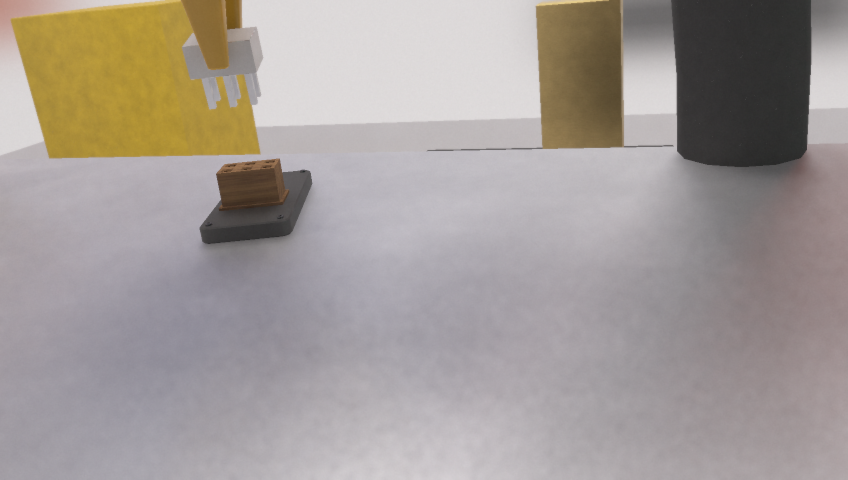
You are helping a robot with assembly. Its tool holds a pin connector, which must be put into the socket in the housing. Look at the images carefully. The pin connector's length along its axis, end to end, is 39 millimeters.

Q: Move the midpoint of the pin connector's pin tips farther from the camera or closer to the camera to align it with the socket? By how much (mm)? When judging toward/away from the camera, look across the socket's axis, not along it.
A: Unclear from this view: probably between 0 mm and 12 mm farther. A closer look or another angle would help.

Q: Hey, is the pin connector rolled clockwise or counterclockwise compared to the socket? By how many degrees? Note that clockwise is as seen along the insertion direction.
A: 1° clockwise

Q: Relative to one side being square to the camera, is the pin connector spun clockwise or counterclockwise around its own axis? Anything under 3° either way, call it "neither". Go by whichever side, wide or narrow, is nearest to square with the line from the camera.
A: clockwise

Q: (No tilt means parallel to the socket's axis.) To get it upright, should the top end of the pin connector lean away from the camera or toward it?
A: away

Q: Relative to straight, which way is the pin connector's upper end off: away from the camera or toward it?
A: Its upper end is off toward the camera.

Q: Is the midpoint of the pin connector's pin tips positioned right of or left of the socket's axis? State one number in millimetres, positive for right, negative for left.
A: 0

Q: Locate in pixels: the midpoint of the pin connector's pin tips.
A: (235, 101)

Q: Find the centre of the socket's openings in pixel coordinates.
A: (248, 165)

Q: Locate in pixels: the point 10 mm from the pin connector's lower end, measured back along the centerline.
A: (231, 85)

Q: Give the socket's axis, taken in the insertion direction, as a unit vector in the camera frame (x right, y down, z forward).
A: [0.10, 0.93, 0.35]

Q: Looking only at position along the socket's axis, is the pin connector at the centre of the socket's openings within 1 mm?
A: no

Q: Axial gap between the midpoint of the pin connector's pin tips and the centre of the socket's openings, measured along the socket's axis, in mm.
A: 40 mm

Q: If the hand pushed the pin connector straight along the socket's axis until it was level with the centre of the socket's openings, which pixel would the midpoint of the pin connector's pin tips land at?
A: (248, 168)
